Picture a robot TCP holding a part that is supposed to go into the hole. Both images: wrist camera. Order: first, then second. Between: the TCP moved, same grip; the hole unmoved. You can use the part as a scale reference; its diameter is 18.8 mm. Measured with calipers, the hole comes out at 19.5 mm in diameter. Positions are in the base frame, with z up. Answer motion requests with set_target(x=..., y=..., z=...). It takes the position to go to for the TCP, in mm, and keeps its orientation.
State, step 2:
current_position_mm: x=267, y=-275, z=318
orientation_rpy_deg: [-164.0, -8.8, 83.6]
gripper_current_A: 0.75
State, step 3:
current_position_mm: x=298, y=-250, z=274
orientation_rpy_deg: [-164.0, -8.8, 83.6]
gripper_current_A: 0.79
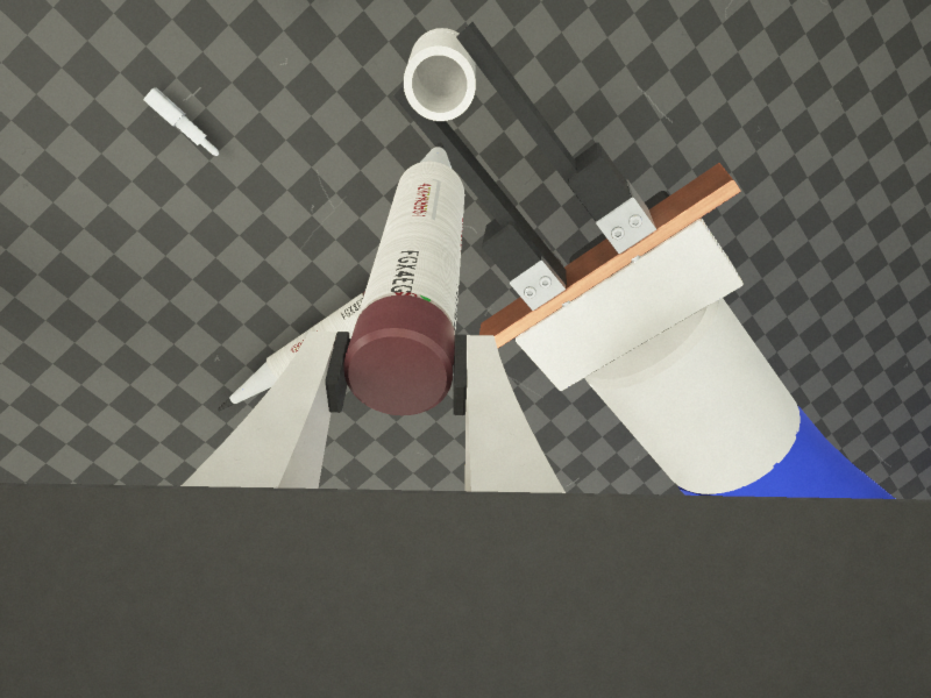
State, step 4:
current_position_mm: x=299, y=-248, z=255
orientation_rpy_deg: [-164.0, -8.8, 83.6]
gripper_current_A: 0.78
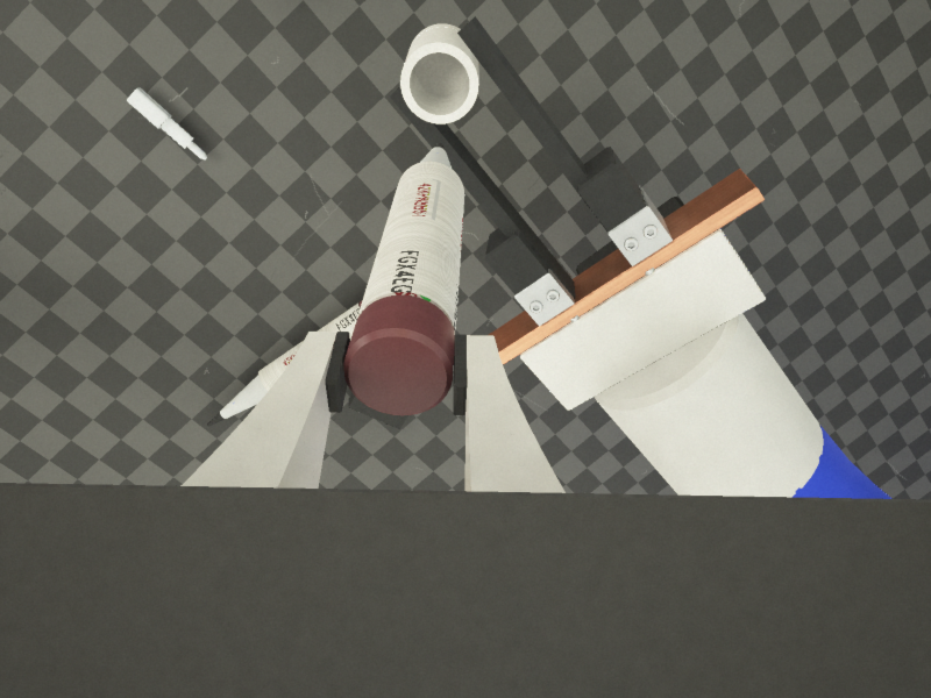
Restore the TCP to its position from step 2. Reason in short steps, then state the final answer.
Now at x=299, y=-248, z=255
Move by x=-32, y=-27, z=63
x: 299 - 32 = 267
y: -248 - 27 = -275
z: 255 + 63 = 318
So: set_target(x=267, y=-275, z=318)
